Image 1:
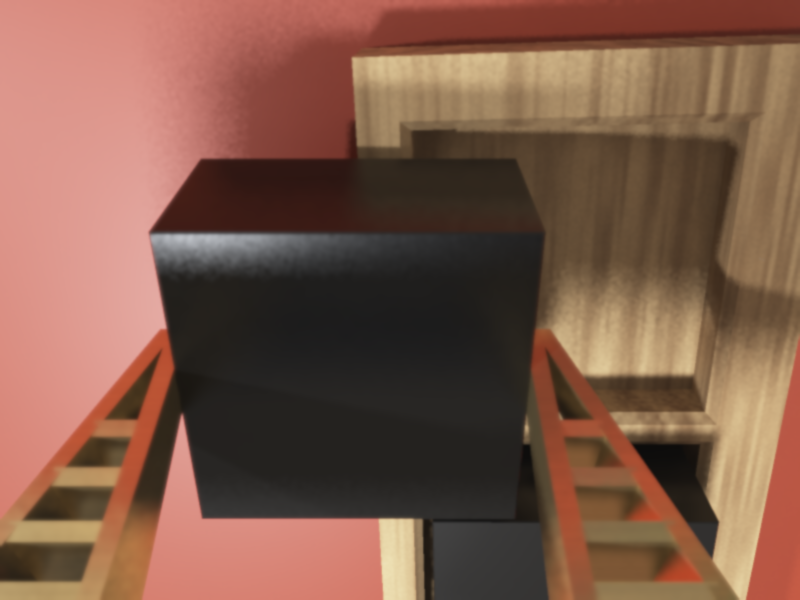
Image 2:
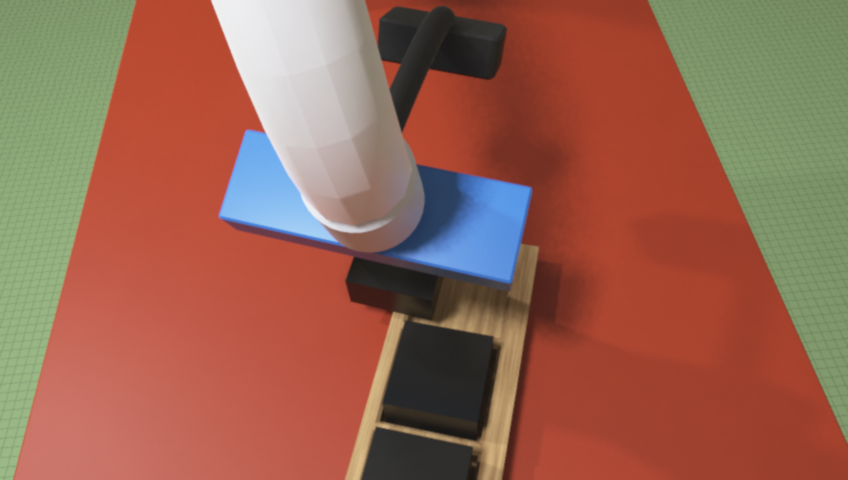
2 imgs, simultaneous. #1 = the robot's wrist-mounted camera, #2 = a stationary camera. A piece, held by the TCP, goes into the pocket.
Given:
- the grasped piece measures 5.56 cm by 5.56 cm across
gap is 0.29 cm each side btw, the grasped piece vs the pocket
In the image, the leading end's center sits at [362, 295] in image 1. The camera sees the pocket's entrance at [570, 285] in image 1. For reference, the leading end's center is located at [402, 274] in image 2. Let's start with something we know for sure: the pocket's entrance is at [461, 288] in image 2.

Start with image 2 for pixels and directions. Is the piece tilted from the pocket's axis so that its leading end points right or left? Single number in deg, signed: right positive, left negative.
-1
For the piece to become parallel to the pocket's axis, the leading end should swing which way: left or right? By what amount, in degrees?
right, 1 degree
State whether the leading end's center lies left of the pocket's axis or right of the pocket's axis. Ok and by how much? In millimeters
left, 39.4 mm
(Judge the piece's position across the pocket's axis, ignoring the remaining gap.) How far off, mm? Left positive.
39.4 mm
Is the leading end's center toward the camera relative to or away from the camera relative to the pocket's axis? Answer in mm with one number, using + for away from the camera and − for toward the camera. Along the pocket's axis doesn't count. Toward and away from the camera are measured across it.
10.9
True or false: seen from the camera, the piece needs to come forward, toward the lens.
True
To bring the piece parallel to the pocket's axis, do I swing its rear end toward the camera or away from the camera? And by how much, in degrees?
away, 6 degrees
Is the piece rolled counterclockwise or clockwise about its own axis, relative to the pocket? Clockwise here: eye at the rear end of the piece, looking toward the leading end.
clockwise
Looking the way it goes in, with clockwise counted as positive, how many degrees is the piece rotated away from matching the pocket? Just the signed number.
+2
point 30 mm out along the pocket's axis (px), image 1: [600, 356]
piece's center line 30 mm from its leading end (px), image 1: [354, 386]
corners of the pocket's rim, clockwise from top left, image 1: [410, 132], [754, 123], [708, 416], [418, 417]
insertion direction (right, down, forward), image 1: [0.05, -0.41, 0.91]
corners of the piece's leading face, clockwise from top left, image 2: [374, 231], [452, 248], [432, 321], [350, 301]
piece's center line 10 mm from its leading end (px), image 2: [401, 267]
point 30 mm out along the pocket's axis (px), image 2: [462, 263]
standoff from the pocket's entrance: 4.3 mm
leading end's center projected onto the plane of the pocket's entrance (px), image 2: [402, 278]
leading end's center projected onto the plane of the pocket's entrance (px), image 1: [364, 286]
